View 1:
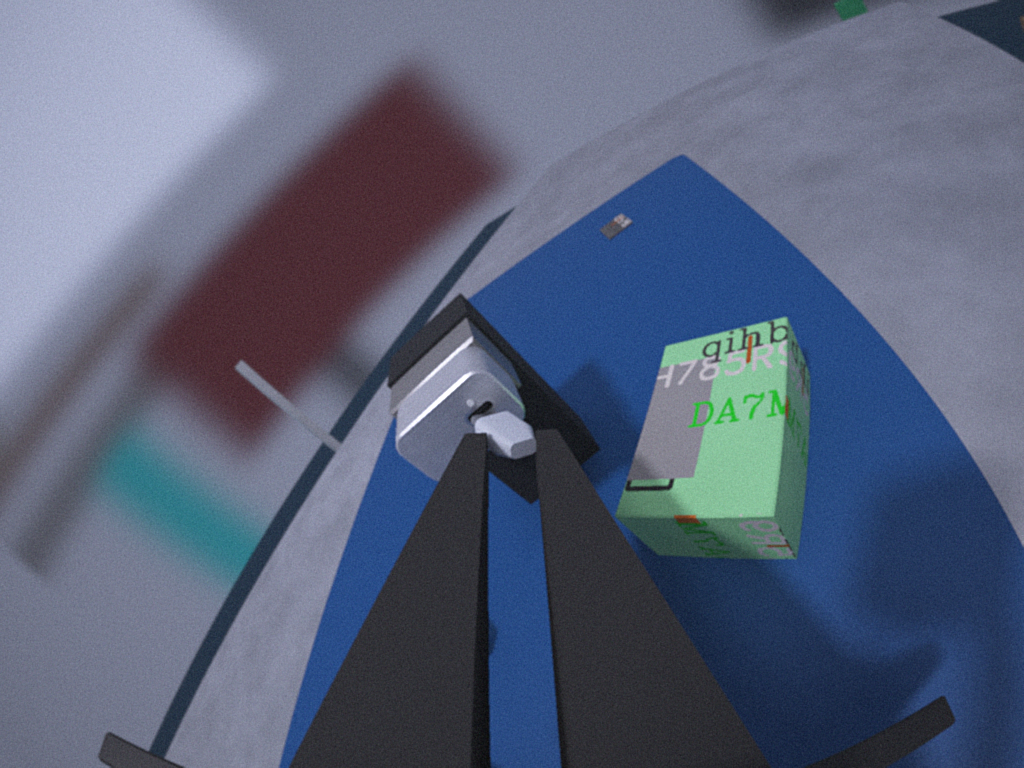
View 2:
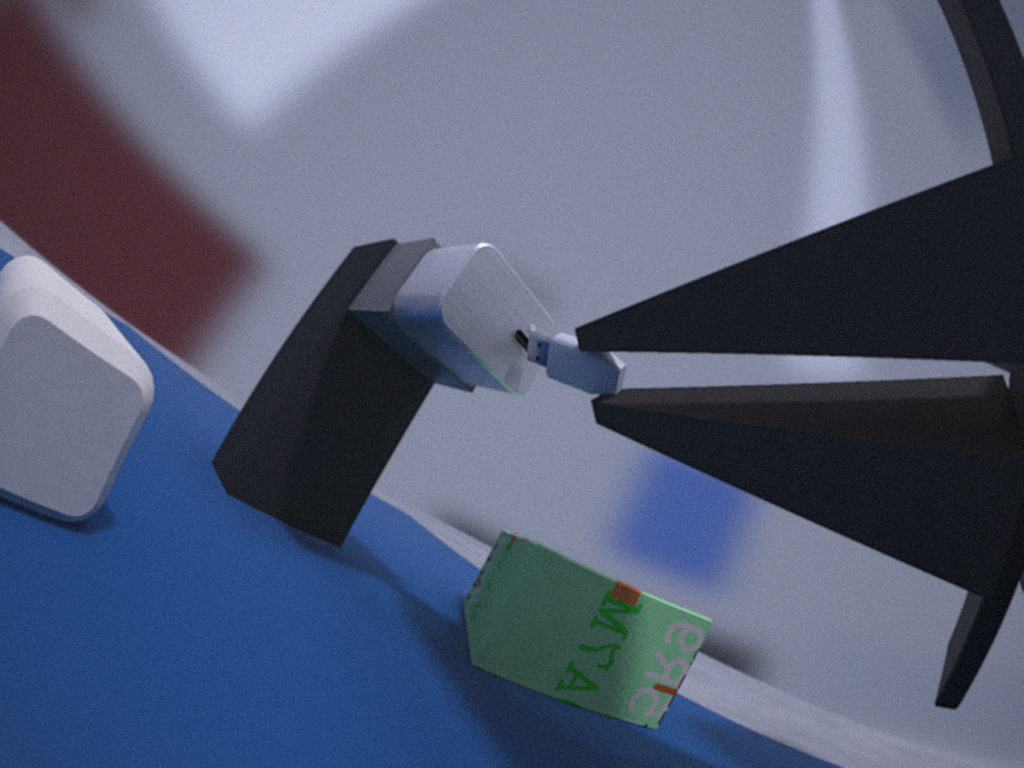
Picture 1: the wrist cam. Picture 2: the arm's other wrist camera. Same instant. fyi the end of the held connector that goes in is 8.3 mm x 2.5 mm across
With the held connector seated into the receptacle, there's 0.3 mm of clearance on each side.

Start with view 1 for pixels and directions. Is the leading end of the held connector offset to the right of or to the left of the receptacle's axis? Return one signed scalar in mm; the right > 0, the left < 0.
1
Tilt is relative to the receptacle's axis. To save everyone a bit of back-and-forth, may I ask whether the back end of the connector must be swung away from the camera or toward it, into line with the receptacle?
Away
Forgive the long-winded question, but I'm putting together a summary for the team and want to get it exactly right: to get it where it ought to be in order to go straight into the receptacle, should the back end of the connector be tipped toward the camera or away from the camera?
Away
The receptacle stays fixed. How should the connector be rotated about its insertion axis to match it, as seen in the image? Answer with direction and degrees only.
counterclockwise 38 degrees
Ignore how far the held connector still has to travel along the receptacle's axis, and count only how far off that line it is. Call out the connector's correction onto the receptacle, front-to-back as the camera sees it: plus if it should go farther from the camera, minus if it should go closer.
-1 mm
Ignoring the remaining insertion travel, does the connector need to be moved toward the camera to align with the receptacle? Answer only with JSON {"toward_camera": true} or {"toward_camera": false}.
{"toward_camera": true}
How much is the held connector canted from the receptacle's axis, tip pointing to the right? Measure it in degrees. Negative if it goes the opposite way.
-17
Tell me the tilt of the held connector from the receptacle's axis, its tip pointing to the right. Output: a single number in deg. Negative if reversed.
-17
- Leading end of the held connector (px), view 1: (483, 417)
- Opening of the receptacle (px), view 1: (480, 411)
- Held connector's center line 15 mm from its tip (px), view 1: (506, 434)
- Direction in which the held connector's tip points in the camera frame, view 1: [-0.45, -0.21, 0.86]
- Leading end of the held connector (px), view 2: (530, 345)
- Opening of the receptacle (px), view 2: (524, 341)
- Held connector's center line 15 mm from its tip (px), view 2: (582, 365)
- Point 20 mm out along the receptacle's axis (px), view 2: (588, 349)
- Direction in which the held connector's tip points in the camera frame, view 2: [-0.83, -0.33, 0.46]
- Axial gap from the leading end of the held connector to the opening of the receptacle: 2 mm
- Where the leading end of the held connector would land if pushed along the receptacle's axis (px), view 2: (523, 345)
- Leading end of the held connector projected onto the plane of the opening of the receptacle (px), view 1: (482, 413)
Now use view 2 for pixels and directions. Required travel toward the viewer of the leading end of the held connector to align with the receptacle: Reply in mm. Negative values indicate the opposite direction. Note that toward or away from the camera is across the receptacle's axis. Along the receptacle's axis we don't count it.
0
